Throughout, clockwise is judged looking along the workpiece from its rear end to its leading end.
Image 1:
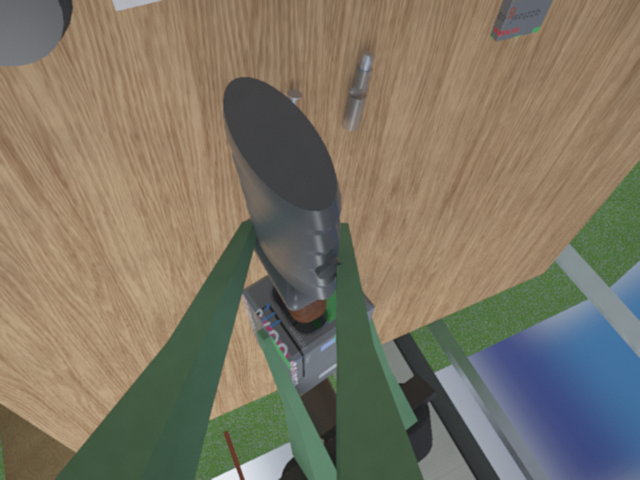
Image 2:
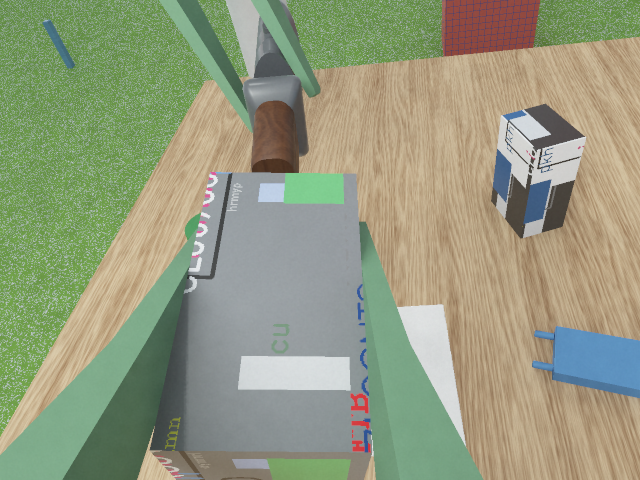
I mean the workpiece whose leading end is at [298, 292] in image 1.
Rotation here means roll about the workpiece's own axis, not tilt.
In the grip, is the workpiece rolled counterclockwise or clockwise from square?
Counterclockwise
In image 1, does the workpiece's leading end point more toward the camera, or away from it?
Away
